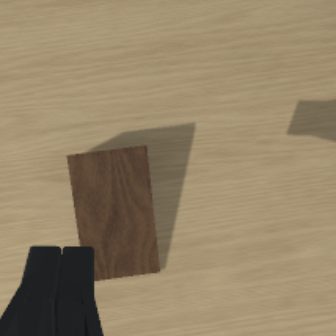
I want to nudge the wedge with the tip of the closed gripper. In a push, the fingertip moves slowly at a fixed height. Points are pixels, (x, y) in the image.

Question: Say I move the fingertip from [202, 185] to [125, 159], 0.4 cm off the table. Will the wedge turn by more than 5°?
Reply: Yes
